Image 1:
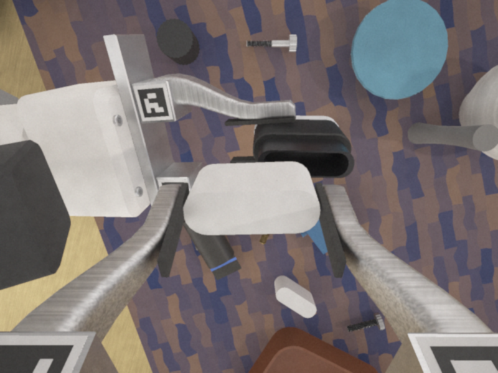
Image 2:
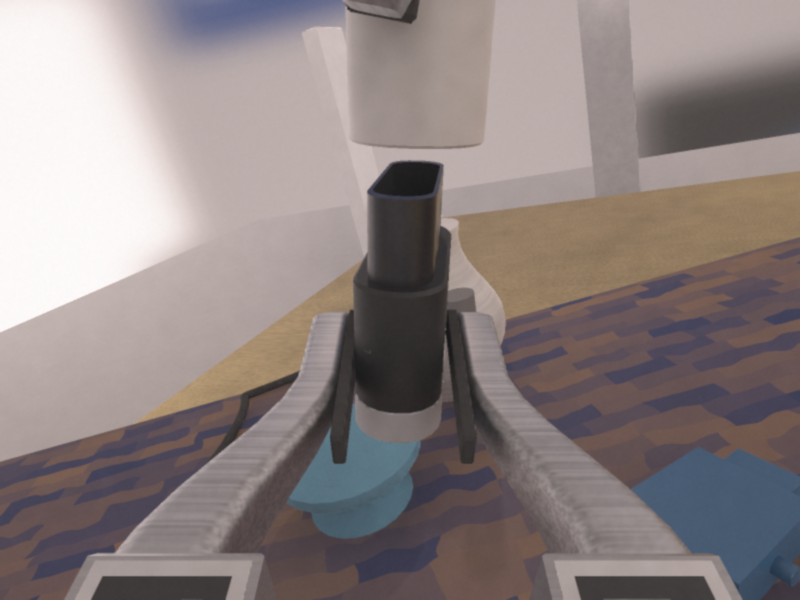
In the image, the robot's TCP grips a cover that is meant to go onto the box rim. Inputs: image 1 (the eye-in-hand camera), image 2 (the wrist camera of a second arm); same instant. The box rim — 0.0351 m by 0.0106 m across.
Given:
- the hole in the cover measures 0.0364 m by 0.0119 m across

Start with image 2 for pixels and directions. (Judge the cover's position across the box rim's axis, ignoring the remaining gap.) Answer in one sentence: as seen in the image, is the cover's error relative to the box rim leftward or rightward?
Its error is rightward.
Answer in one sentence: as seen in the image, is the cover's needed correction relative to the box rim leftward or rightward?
Its needed correction is leftward.
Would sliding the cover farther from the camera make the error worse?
No
